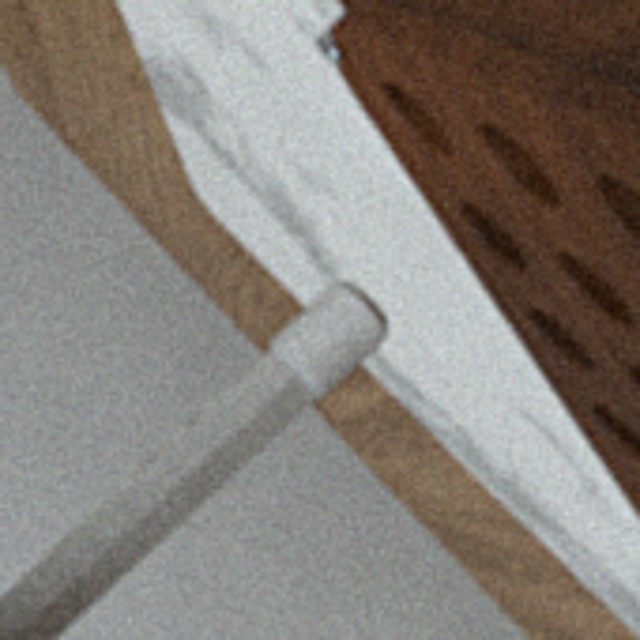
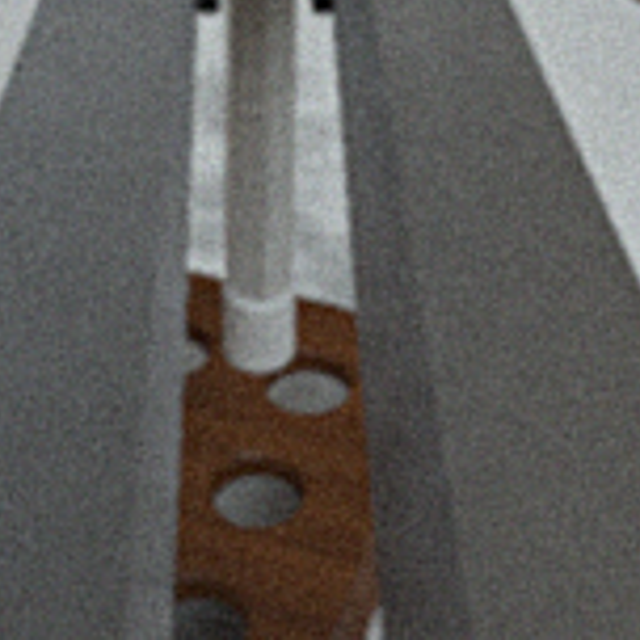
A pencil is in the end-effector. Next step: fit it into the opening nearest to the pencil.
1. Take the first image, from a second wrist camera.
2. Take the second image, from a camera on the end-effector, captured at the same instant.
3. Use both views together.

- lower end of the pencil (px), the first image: (367, 304)
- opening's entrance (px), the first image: (517, 166)
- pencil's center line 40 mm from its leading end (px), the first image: (87, 563)
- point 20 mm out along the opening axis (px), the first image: (364, 304)
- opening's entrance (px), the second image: (257, 488)
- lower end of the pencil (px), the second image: (258, 352)
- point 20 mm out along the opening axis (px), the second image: (258, 348)
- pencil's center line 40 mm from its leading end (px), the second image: (260, 58)
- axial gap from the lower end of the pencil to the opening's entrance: 2.0 cm
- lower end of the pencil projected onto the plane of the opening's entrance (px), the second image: (258, 492)
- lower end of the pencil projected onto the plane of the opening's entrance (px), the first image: (519, 166)
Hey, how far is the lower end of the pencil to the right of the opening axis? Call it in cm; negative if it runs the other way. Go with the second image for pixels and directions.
0.0
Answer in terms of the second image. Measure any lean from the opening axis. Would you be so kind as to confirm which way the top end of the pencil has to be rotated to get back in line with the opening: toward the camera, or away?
Away
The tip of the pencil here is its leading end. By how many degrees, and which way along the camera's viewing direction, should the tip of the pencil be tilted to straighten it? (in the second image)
3° toward the camera
